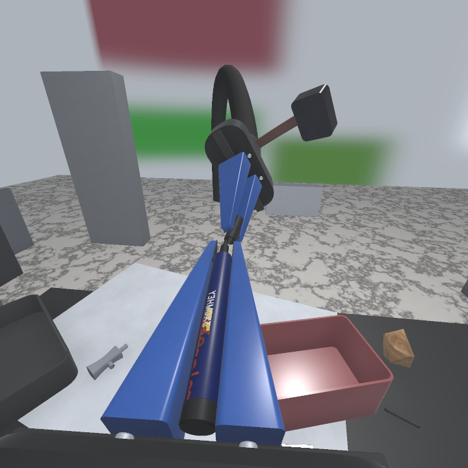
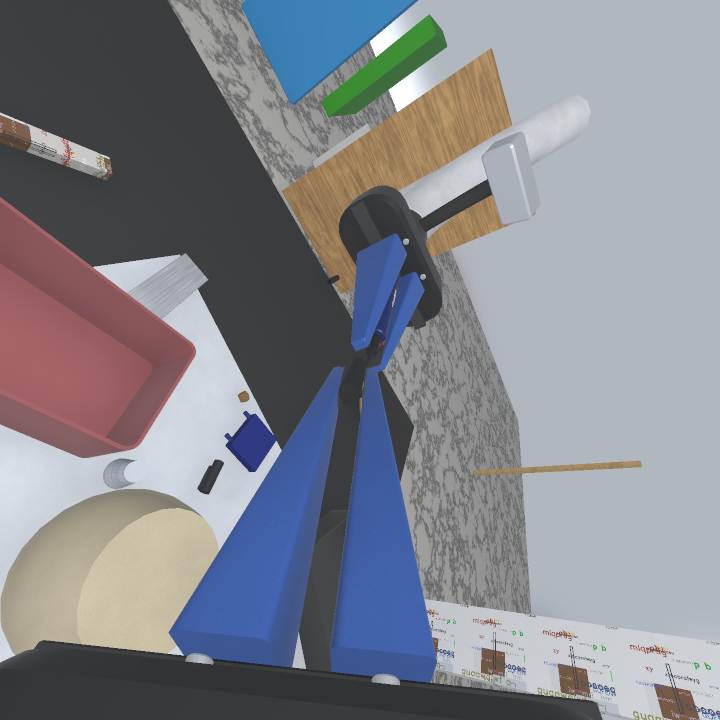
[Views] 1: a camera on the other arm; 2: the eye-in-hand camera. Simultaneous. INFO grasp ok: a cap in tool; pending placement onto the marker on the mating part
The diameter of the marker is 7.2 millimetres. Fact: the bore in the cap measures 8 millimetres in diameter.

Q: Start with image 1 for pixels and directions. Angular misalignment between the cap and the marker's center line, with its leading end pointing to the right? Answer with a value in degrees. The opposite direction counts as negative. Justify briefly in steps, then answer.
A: Leading end at [229, 240]
30 mm back along its center line: [238, 220]
If it were straight, that would be at [231, 223]
The difference has a component of 6.0 px to the right
At about 1.03 px/mm, that's 6.0 / 1.03 = 5.8 mm
Its back end leans asin(5.8 / 30) = 11° that way, so its leading end points to the left
Final answer: -11
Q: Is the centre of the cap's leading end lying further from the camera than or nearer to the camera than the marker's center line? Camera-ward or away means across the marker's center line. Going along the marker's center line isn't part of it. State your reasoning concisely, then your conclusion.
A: Image 1: leading end at [229, 240], marker at [225, 240]
Image 2: leading end at [359, 366], marker at [368, 362]
Let g be the gap along the axis, d the offset away from image 1's camera, and s the offset to the right in image 1
s ≈ 3.1 mm
In image 1 it looks 0.4 mm out along the axis: 0.55 g - 0.83 d + 0.01 s = 0.4
In image 2 it looks 3.5 mm out along the axis: 0.63 g + 0.57 d - 0.52 s = 3.5
Solving: g = 5.3 mm, d = 3.1 mm
Final answer: Further
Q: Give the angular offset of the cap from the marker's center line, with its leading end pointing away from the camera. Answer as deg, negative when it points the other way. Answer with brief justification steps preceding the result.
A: Leading end at [229, 240]
30 mm back along its center line: [238, 220]
If it were straight, that would be at [231, 223]
The difference has a component of 4.6 px nearer to the camera
At about 0.91 px/mm, that's 4.6 / 0.91 = 5.1 mm
Its back end leans asin(5.1 / 30) = 10° that way, so its leading end points further from the camera
Final answer: 10
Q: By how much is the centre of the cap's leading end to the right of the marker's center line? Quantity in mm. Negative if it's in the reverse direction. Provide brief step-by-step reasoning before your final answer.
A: Leading end at [229, 240], marker at [225, 240]
Gap along the axis ≈ 5.3 mm
Pushed straight on, it lands at [229, 243]
Its miss has a component of 3.7 px to the right
Scale that way ≈ 1.2 px/mm
Offset = 3.7 / 1.2 = 3.1 mm
Final answer: 3.1
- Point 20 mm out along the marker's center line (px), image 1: [227, 228]
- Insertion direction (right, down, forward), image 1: [-0.05, 0.52, -0.85]
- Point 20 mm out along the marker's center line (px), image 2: [362, 385]
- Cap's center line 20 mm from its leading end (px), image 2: [353, 382]
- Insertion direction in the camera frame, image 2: [0.18, -0.60, 0.78]
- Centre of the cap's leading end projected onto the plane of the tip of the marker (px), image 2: [361, 360]
